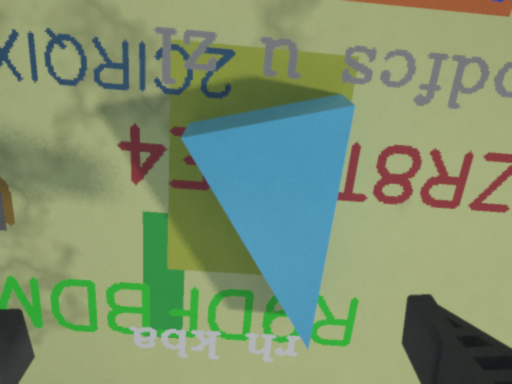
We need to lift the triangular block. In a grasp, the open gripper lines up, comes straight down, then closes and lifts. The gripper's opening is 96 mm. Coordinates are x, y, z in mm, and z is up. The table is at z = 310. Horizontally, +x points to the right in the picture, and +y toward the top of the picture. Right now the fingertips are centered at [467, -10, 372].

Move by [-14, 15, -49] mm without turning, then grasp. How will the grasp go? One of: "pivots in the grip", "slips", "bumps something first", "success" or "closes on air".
bumps something first

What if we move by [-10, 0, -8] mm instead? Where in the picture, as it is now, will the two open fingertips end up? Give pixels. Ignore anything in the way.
[5, 314] and [357, 302]
